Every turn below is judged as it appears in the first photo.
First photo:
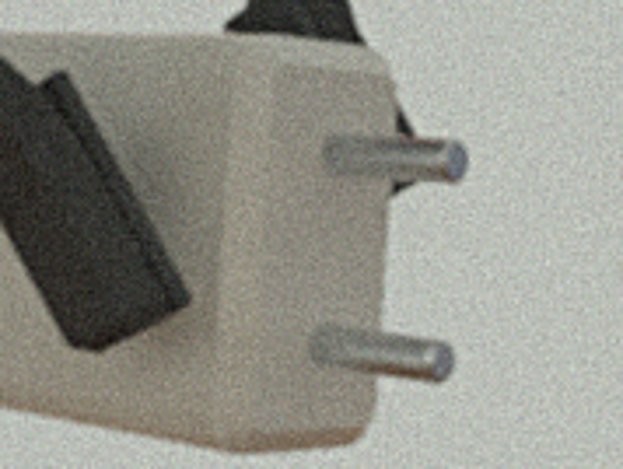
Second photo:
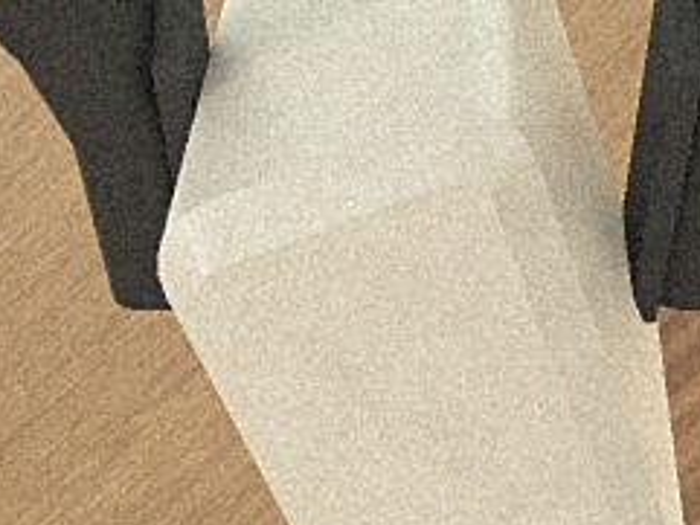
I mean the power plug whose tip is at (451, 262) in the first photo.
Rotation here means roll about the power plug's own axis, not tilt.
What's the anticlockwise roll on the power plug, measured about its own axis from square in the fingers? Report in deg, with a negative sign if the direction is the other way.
-21.7
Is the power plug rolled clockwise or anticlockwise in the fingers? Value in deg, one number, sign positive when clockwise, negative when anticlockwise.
21.7
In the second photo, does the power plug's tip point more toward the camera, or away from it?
away
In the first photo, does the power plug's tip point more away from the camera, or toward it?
toward
